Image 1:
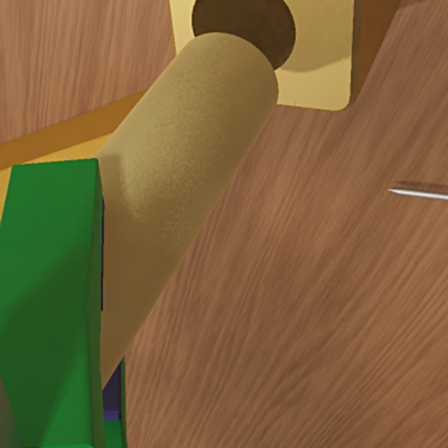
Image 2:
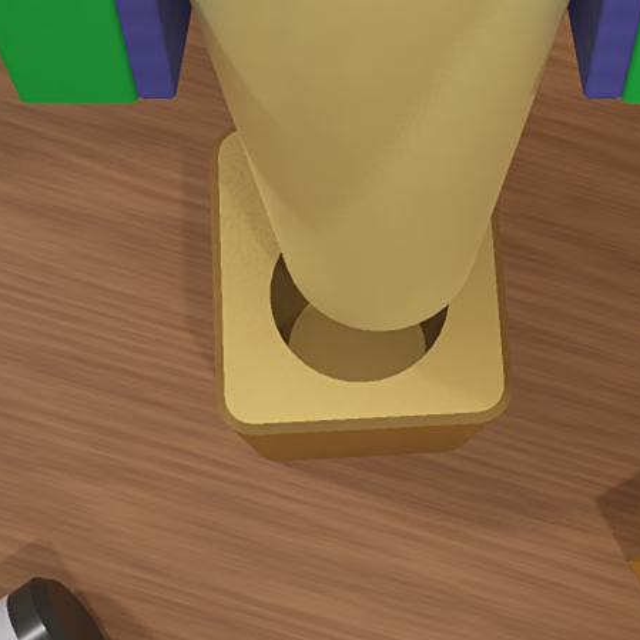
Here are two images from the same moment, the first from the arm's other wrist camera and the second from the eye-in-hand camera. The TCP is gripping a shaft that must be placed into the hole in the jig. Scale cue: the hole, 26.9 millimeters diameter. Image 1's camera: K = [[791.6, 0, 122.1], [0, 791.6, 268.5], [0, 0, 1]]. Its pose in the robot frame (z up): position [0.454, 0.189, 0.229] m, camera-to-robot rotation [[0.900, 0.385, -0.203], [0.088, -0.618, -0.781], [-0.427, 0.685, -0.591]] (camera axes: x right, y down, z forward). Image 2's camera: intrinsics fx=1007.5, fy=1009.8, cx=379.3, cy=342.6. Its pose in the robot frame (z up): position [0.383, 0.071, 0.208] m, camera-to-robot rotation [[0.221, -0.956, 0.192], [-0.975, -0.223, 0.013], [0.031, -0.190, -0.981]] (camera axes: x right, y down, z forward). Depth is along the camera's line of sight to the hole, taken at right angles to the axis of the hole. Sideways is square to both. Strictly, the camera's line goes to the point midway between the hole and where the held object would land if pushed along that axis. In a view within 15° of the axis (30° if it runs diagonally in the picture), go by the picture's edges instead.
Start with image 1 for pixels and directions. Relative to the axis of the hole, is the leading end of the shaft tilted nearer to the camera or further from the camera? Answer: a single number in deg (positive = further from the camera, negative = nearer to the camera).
1.0
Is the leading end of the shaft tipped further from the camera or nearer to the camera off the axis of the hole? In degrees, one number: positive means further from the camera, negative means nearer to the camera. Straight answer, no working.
1.0
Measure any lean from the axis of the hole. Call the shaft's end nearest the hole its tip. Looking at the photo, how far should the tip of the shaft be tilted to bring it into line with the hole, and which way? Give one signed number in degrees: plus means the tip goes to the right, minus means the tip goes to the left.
-1.7°
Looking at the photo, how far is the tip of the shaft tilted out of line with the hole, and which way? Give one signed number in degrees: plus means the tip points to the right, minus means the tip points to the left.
1.7°
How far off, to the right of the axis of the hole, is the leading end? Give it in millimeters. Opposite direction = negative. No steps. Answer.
3.8
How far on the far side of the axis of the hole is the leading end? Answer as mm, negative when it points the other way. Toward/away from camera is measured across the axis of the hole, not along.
0.6
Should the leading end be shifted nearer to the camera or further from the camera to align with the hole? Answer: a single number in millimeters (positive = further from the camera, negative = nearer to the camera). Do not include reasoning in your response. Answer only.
-0.6
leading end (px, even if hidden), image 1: (228, 79)
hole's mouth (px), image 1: (242, 28)
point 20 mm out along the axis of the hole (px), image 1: (212, 72)
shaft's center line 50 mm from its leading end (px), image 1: (134, 212)
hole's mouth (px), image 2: (359, 293)
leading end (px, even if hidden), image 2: (379, 238)
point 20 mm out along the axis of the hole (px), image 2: (361, 256)
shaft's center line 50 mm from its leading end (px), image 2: (379, 73)
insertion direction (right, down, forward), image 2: [-0.03, 0.19, 0.98]
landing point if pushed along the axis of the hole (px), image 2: (376, 274)
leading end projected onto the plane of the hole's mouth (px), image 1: (254, 39)
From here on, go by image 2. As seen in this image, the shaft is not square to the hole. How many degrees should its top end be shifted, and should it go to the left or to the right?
1.7 degrees, to the right
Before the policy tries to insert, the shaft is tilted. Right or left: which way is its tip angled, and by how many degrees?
Right, 1.7 degrees
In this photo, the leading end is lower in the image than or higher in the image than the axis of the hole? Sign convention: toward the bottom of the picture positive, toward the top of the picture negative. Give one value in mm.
-3.0
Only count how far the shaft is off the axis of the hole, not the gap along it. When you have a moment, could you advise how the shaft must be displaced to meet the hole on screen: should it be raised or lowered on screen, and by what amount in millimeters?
Lowered, 3.0 mm
